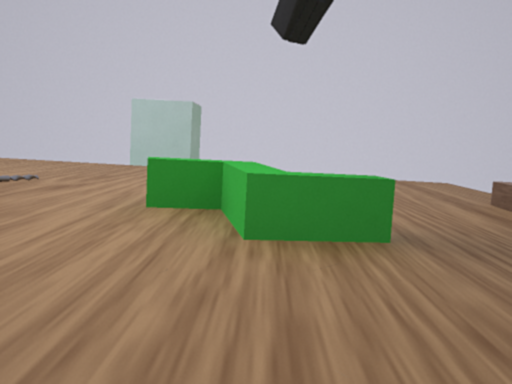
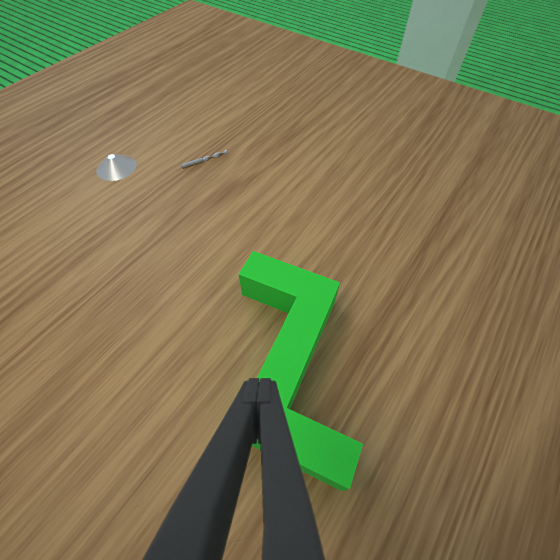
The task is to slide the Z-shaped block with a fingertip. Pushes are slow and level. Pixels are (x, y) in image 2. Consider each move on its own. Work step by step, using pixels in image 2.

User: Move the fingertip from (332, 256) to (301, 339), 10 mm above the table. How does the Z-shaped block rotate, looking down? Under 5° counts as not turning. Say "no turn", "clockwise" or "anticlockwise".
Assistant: Center of mass: (291, 355)
Looking along the push, its line passes 2 mm left of the center of mass.
That leaves almost no lever to turn it.
Answer: no turn

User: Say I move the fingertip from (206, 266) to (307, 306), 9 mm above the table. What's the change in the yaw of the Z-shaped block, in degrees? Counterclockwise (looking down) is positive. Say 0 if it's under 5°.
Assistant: Center of mass: (291, 355)
Looking along the push, its line passes 50 mm left of the center of mass.
Pushing on the left turns it clockwise.
Answer: -24
